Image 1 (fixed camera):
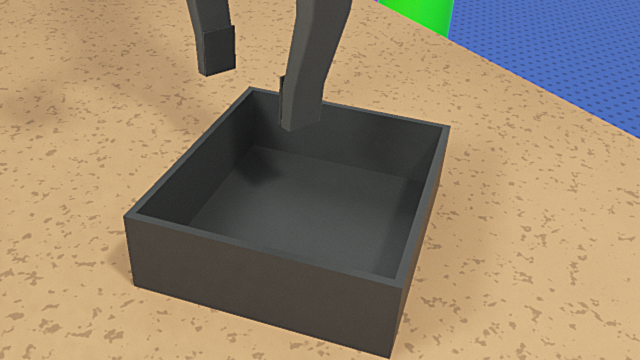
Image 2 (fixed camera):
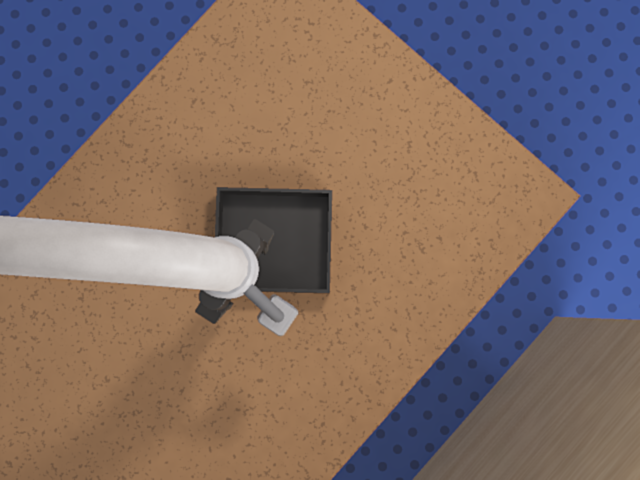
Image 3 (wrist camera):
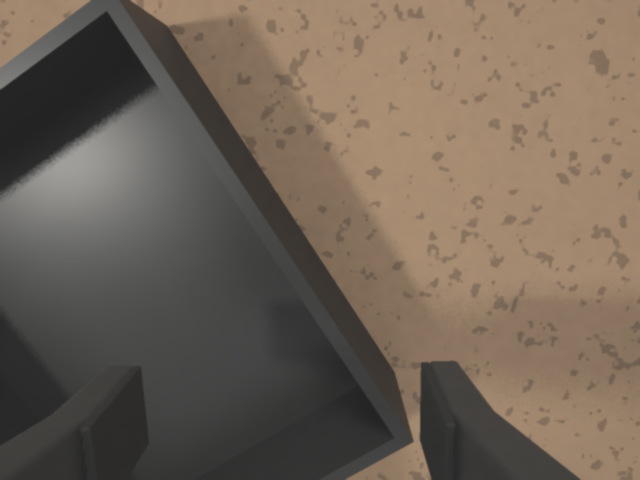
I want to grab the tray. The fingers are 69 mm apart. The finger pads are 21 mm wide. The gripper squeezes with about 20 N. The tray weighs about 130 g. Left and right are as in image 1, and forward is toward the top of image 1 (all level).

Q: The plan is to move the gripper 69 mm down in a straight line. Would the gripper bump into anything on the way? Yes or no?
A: Yes
